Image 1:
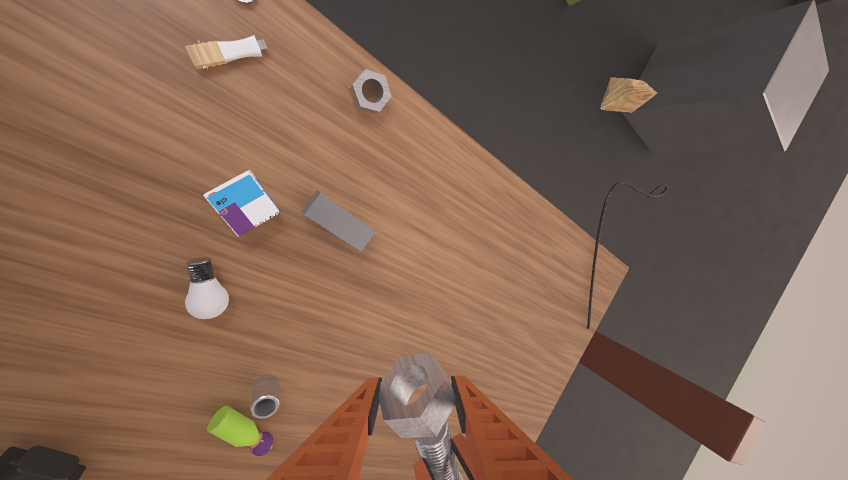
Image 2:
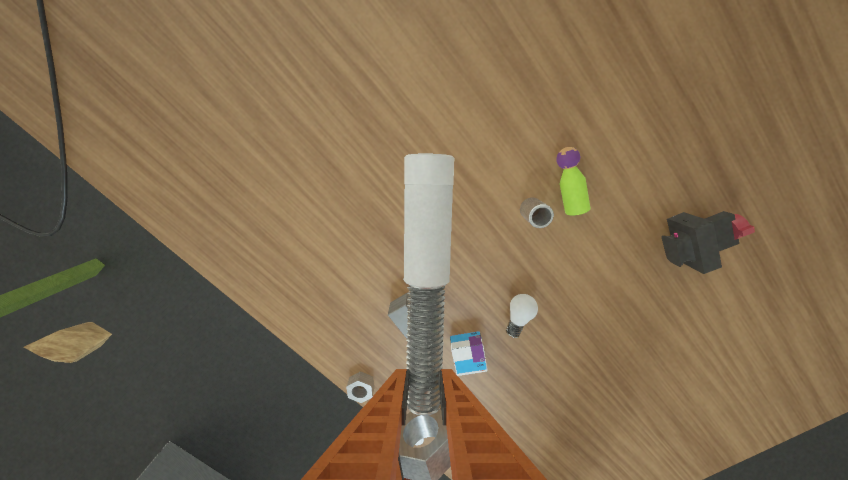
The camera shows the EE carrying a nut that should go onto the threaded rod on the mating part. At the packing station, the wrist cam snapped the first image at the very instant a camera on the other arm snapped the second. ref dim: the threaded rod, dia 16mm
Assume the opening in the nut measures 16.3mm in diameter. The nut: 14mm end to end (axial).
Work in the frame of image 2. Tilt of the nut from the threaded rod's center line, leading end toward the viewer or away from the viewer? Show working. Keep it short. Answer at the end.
Leading end at [420, 430]
10 mm back along its center line: [425, 447]
If it were straight, that would be at [420, 450]
The difference has a component of 2.4 px away from the viewer
At about 1.78 px/mm, that's 2.4 / 1.78 = 1.3 mm
Its tail end leans asin(1.3 / 10) = 7° that way, so its leading end points toward the viewer
Answer: toward
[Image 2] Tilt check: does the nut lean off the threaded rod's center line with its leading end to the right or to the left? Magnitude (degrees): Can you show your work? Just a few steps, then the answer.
Leading end at [420, 430]
10 mm back along its center line: [425, 447]
If it were straight, that would be at [420, 450]
The difference has a component of 5.5 px to the right
At about 2.18 px/mm, that's 5.5 / 2.18 = 2.5 mm
Its tail end leans asin(2.5 / 10) = 14° that way, so its leading end points to the left
Answer: 14° left
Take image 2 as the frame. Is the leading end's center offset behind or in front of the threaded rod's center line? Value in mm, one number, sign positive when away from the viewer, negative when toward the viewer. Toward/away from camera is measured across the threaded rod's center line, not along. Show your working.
Image 2: leading end at [420, 430], threaded rod at [423, 404]
Image 1: leading end at [424, 403], threaded rod at [429, 426]
Let g be the gap along the axis, d the offset away from image 2's camera, and s the offset to the right in image 2
s ≈ -1.1 mm
In image 2 it looks 10.7 mm out along the axis: 0.8 g - 0.6 d = 10.7
In image 1 it looks 8.3 mm out along the axis: 0.49 g + 0.85 d - 0.19 s = 8.3
Solving: g = 14.3 mm, d = 1.3 mm
Answer: 1.3
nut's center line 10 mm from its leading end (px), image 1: [413, 389]
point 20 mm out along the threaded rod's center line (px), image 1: [421, 398]
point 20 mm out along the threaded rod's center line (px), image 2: [422, 444]
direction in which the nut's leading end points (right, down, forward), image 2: [-0.23, -0.93, -0.28]
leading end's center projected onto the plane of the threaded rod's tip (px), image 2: [421, 402]
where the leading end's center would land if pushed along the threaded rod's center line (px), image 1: [429, 422]
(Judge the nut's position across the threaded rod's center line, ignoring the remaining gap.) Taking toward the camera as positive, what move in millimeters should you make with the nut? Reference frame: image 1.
1.5 mm
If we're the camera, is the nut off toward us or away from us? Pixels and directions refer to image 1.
away from us
